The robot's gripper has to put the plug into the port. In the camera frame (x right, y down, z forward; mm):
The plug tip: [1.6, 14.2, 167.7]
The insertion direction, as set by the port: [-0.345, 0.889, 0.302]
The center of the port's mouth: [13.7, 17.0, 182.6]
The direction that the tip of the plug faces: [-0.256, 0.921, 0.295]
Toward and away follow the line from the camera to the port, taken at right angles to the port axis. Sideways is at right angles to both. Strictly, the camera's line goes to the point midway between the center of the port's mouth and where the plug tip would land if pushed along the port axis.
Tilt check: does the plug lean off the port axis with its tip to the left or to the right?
Right
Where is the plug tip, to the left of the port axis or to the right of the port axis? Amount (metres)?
0.0111 m left
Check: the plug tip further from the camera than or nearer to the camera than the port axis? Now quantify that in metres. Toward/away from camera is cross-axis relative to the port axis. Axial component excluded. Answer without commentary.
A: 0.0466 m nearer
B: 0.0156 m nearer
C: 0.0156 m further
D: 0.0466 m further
B
